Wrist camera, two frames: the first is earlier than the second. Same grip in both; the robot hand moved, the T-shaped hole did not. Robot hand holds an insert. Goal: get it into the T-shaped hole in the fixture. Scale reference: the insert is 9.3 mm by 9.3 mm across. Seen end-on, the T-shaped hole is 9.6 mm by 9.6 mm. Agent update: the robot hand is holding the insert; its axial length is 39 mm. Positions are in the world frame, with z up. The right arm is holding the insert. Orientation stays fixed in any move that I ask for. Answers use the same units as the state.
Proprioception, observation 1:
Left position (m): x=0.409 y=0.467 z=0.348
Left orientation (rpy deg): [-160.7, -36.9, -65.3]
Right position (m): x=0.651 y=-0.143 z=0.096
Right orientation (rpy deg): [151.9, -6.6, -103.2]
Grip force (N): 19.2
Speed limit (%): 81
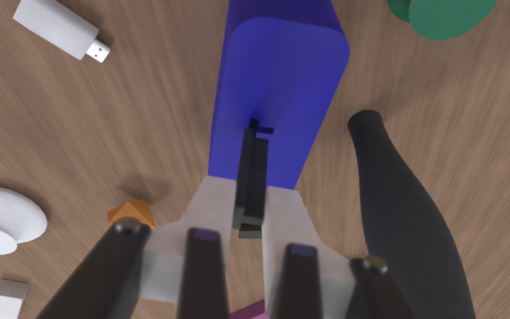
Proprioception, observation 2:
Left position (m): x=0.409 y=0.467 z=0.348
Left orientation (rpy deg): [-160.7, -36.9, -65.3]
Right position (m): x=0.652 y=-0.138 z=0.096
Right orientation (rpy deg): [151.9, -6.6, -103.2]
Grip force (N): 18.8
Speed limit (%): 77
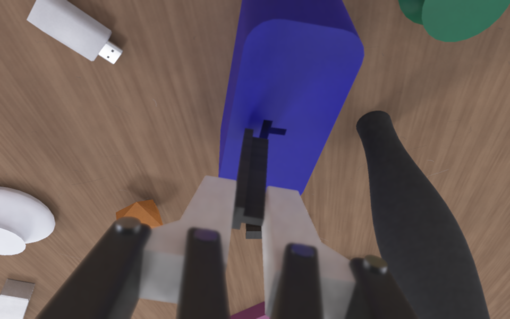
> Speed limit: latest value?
77%

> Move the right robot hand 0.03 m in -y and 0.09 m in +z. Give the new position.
x=0.652 y=-0.168 z=0.186
